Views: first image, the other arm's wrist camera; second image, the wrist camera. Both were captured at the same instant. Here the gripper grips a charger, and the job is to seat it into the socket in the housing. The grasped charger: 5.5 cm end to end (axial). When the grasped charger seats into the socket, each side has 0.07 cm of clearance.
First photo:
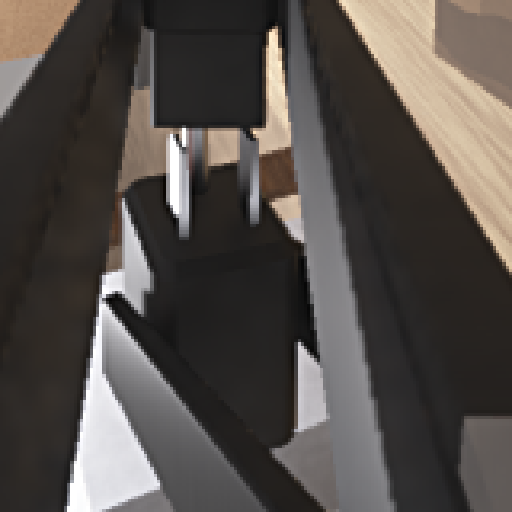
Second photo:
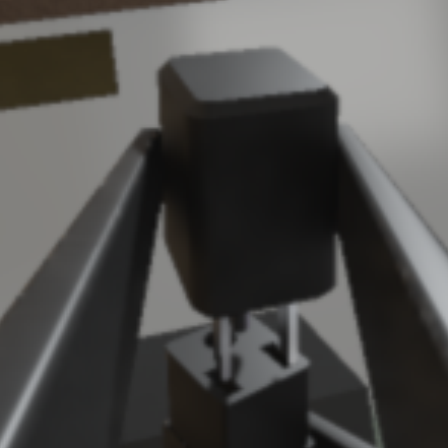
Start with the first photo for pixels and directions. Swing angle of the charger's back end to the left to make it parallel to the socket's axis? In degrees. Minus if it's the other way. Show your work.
Tip at (205, 122)
30 mm back along its center line: (205, 278)
If it were straight, that would be at (203, 275)
The difference has a component of 2.3 px to the right
At about 5.44 px/mm, that's 2.3 / 5.44 = 0.4 mm
Its back end leans asin(0.4 / 30) = 1° that way, so its tip points to the left
=> 1

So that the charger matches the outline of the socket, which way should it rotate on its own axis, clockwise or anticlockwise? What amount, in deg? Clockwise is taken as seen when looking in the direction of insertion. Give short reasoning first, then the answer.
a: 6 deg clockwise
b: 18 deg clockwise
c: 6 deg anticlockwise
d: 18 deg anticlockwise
Across its tip, its midline runs from (166, 127) to (242, 116)
Matched to the socket, that would run from (165, 122) to (244, 122)
So it's rolled about 18° clockwise
=> d

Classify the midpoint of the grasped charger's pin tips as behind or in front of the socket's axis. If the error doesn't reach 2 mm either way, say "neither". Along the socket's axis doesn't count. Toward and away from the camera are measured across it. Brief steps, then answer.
The first photo: tip at (205, 122), socket at (208, 98)
The second photo: tip at (246, 345), socket at (236, 354)
Let g be the gap along the axis, d the offset away from the first photo's camera, and s the offset to the right in the first photo
s ≈ -0.6 mm
In the first photo it looks 4.0 mm out along the axis: 0.9 g - 0.45 d = 4.0
In the second photo it looks 1.4 mm out along the axis: 0.82 g + 0.48 d - 0.31 s = 1.4
Solving: g = 3.1 mm, d = -2.7 mm
=> in front

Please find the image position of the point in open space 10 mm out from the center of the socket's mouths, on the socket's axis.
(208, 149)

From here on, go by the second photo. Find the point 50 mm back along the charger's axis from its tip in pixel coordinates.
(243, 95)

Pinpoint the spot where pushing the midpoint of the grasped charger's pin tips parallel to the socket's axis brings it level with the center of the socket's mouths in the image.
(247, 360)

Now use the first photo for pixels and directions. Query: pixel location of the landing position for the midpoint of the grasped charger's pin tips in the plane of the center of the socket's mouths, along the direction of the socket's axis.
(205, 105)

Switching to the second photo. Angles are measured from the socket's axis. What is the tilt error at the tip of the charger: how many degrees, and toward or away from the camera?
2° away from the camera
